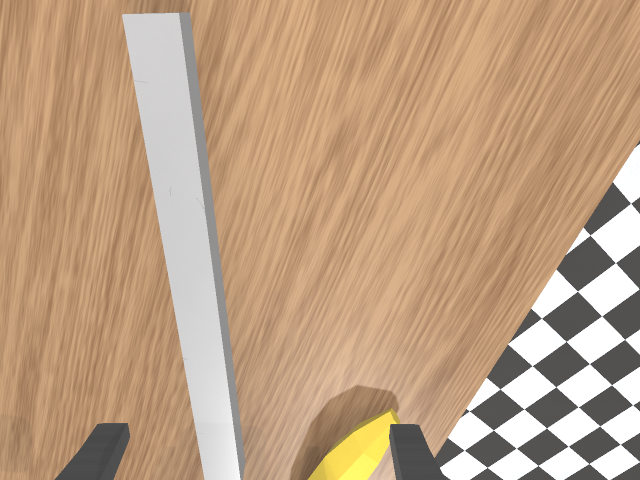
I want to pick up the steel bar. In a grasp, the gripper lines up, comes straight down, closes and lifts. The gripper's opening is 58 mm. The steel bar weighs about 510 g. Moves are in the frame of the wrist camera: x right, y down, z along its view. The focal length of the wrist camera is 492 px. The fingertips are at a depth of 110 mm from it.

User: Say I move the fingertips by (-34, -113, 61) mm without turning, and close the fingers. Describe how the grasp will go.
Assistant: It swings in the fingers, since they grip too far from its center of mass.

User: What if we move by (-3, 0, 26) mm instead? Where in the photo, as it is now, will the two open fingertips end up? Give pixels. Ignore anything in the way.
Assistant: (153, 393) and (365, 394)

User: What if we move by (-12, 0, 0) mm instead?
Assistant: (75, 429) and (336, 429)

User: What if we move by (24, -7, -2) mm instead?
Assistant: (234, 399) and (499, 400)

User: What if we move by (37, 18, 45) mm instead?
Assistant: (302, 432) and (485, 432)
